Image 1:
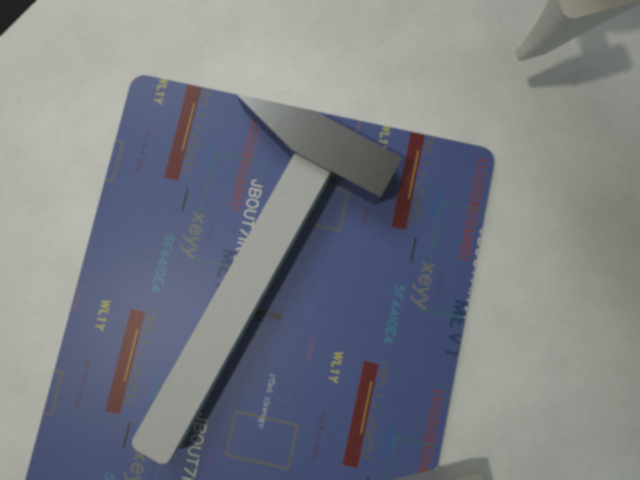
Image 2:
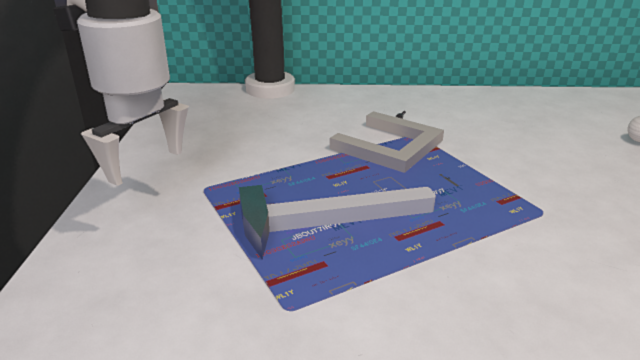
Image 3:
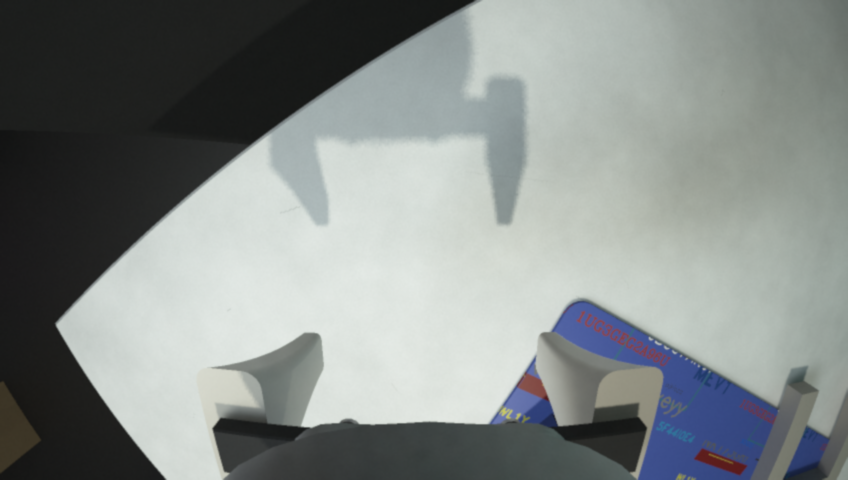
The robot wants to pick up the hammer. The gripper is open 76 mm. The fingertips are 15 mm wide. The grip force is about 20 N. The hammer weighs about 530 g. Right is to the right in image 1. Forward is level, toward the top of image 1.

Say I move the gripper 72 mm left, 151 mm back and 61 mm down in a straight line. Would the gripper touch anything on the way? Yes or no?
Yes
